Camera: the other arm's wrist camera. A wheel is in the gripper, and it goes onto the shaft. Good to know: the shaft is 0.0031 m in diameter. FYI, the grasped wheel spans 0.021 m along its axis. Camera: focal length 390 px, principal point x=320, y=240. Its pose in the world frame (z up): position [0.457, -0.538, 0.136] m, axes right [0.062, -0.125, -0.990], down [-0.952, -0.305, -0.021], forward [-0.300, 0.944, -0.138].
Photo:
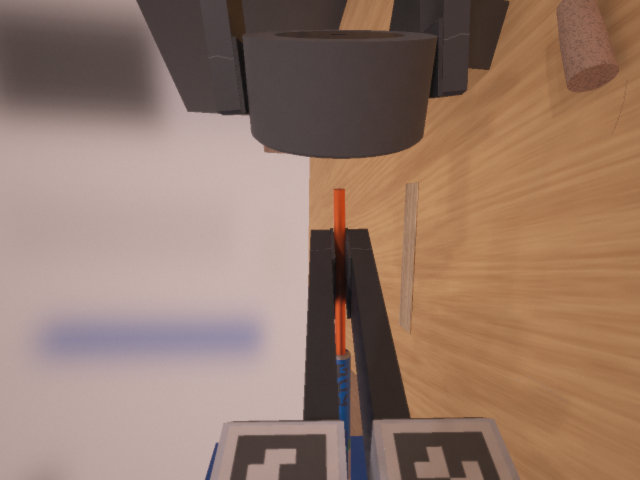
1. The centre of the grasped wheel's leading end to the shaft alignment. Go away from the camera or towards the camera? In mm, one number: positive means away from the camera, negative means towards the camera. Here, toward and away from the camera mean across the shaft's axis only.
1.0

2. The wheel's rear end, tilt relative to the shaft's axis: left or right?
Right

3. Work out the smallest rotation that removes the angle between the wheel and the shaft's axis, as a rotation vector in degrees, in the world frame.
[-1, 0, 13]

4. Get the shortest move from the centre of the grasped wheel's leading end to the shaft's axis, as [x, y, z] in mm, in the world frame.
[0.1, 0.9, -0.7]

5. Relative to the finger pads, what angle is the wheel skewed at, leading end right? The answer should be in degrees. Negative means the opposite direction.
-5

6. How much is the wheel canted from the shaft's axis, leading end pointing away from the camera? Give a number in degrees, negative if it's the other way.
13

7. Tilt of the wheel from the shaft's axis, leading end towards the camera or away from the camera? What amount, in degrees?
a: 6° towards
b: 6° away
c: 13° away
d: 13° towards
c

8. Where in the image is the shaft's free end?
x=339, y=189

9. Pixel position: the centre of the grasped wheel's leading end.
x=336, y=131

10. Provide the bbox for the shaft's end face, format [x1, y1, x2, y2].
[333, 188, 345, 190]

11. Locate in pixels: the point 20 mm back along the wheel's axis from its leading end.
x=339, y=41

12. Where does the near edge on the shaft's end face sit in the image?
x=339, y=190

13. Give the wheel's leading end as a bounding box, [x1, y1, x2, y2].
[251, 112, 422, 159]

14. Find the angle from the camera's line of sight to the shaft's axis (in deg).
79°

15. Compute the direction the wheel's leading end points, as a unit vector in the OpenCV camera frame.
[0.00, 0.86, 0.51]

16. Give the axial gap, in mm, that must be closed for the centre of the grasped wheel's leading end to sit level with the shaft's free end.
14.7 mm

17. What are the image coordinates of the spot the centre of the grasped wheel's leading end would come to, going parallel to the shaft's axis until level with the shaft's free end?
x=337, y=190

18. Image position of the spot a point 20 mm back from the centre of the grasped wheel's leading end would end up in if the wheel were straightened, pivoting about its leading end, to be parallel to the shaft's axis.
x=336, y=42
